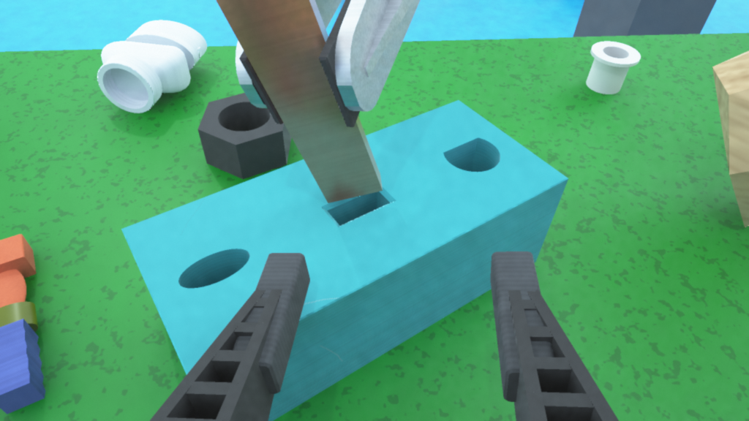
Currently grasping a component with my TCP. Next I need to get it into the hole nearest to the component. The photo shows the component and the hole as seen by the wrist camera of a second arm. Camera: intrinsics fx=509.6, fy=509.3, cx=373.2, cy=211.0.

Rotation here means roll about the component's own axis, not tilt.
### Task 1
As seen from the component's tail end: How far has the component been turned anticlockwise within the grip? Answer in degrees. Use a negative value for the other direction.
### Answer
+21.7
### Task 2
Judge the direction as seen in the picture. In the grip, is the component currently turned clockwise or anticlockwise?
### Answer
Anticlockwise
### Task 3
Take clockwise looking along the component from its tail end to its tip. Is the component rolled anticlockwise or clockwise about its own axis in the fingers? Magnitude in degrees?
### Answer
21.7° anticlockwise
